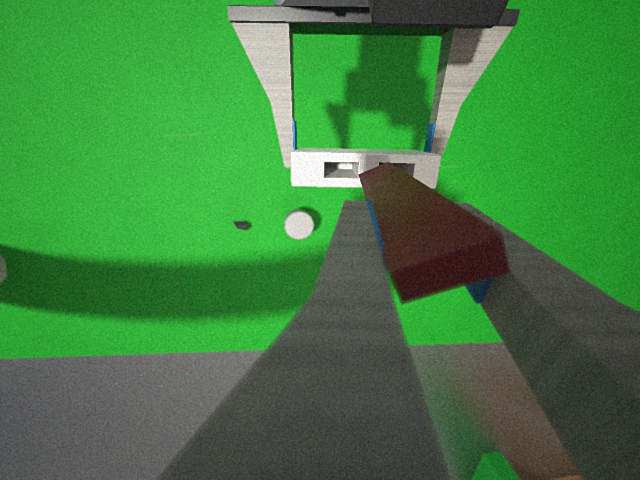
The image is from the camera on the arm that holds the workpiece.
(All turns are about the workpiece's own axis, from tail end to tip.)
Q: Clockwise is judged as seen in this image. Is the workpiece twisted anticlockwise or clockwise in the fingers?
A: anticlockwise
